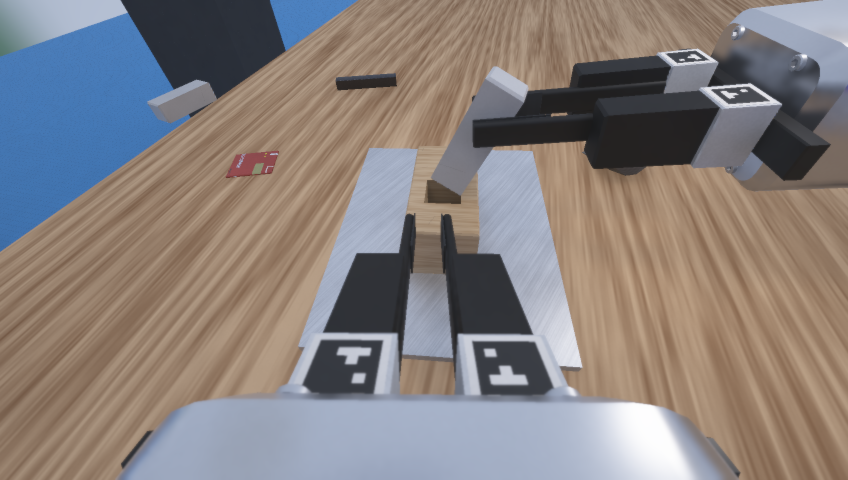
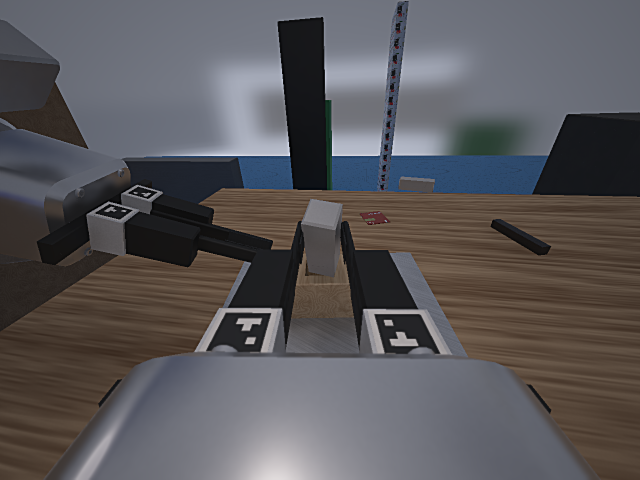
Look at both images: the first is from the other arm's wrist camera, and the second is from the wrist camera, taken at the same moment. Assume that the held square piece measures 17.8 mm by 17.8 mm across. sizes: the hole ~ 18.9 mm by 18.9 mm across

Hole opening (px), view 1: (443, 191)
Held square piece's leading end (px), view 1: (449, 179)
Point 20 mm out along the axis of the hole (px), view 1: (443, 159)
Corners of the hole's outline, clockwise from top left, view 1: (427, 179), (461, 180), (461, 204), (424, 202)
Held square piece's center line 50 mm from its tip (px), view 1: (502, 93)
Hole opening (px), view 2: (318, 267)
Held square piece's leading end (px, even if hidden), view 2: (324, 264)
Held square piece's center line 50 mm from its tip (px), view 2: (322, 218)
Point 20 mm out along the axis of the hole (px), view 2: (317, 243)
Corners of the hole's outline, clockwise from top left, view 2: (306, 259), (331, 259), (332, 275), (304, 275)
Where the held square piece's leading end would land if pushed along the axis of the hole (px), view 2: (324, 269)
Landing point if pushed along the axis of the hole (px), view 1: (449, 186)
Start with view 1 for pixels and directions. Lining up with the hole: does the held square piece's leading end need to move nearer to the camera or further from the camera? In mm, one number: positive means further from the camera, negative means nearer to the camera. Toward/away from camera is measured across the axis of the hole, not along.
-4
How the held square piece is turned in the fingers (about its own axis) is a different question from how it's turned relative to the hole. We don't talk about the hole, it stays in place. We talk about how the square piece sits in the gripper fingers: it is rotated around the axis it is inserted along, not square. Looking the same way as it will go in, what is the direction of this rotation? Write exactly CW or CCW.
CW
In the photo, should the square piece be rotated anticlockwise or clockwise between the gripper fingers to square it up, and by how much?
It should be rotated 14° anticlockwise between the fingers.
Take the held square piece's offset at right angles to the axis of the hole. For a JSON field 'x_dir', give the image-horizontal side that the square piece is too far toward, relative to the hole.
right
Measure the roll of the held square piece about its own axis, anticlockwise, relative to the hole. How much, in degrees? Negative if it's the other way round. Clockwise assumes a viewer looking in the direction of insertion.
-15
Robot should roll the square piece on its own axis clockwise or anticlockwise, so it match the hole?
anticlockwise
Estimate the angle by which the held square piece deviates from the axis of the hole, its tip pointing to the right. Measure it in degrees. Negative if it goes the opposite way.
-25
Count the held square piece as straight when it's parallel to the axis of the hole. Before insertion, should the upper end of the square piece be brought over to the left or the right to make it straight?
left
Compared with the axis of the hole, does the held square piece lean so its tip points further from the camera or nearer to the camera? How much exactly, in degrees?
Further, 1°
